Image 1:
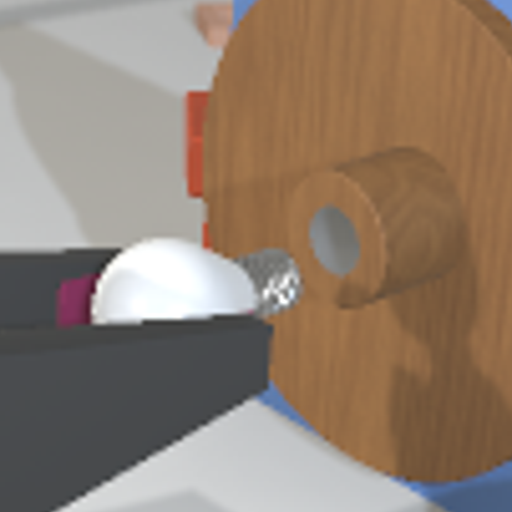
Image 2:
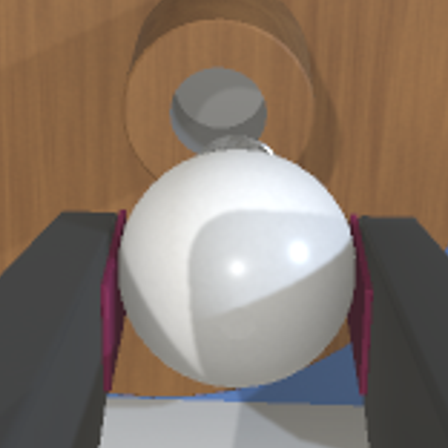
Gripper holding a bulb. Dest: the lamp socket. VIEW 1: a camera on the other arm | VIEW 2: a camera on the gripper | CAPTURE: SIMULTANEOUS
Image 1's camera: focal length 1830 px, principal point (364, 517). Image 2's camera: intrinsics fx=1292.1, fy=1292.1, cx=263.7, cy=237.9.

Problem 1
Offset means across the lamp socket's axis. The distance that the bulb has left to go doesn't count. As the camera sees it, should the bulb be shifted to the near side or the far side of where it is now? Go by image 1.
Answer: the far side

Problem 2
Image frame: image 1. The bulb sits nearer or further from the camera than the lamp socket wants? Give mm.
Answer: Nearer, 1 mm.

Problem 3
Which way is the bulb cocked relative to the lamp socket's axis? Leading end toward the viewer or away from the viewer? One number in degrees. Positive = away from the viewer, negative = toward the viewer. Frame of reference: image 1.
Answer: 2

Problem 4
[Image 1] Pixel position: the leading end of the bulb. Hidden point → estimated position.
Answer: (280, 278)

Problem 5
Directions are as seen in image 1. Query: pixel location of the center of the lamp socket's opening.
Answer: (334, 240)

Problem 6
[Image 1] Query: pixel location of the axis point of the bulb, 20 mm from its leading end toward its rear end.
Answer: (198, 303)

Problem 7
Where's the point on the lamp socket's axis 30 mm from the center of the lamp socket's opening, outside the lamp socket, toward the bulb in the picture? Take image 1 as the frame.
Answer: (214, 280)

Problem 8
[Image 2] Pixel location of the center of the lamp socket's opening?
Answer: (218, 114)

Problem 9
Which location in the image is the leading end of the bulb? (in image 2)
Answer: (236, 176)

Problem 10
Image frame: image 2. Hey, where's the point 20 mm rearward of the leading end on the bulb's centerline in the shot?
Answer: (236, 241)

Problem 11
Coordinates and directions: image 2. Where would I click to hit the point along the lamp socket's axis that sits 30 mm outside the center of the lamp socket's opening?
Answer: (212, 204)

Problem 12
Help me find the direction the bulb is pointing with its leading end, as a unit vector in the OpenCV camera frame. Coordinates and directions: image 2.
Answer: [-0.02, -0.41, 0.91]

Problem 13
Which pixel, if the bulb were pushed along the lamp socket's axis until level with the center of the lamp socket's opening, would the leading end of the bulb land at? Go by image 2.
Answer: (237, 130)

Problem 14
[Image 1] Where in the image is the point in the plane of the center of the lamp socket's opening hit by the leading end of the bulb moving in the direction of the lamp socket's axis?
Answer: (343, 257)

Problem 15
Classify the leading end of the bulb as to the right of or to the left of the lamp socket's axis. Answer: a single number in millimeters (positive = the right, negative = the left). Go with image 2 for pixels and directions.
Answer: 3

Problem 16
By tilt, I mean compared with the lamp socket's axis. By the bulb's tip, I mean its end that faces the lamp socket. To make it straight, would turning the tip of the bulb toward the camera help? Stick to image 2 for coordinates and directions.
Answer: Yes

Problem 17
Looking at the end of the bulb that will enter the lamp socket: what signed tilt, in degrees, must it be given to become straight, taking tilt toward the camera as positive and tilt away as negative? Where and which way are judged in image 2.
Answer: 2°
